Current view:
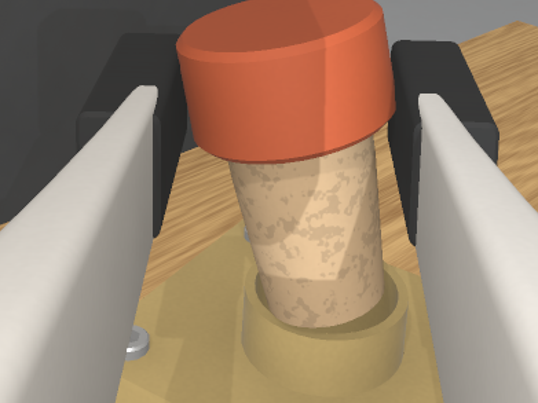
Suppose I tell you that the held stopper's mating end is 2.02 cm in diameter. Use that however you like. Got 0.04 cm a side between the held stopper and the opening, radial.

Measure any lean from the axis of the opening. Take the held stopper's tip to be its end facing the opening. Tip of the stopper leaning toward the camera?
Yes
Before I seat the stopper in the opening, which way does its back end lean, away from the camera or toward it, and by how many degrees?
Away from the camera, by 2 degrees.
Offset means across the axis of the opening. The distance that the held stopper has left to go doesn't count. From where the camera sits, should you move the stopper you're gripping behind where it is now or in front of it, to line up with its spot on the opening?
Behind
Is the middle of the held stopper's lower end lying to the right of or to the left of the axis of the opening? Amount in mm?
0.0 mm
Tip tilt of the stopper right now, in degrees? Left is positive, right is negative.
-13°
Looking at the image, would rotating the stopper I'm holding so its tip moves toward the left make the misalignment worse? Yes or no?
No
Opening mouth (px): (326, 287)
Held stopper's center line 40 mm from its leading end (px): (278, 22)
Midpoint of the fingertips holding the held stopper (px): (288, 88)
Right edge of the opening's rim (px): (398, 295)
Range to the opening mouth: 15.6 cm
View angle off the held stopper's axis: 59°
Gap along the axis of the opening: 2.1 mm
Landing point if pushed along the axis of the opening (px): (324, 305)
